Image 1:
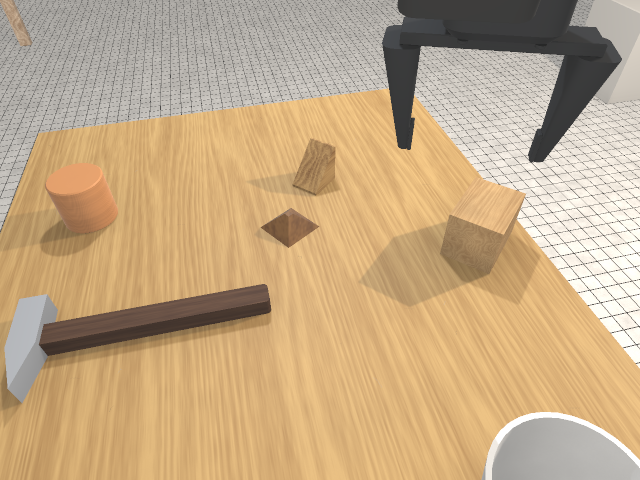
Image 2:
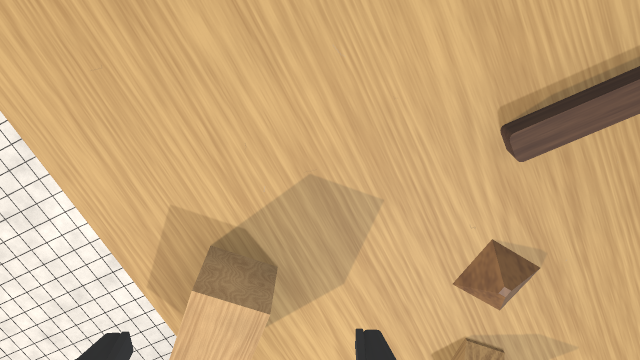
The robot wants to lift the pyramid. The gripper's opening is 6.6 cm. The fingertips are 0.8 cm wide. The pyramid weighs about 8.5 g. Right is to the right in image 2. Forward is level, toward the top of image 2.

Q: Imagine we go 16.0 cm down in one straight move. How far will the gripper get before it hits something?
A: All the way
